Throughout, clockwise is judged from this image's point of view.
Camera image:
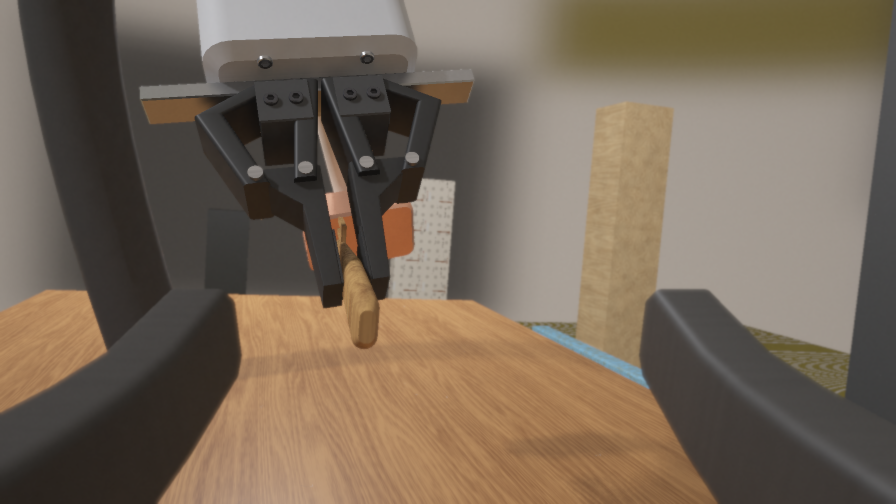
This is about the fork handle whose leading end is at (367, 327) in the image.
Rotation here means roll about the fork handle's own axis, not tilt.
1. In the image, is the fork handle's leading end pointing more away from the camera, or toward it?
toward

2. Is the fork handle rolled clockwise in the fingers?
yes

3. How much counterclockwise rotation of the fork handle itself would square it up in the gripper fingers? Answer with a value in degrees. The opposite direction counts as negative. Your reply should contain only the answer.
+10
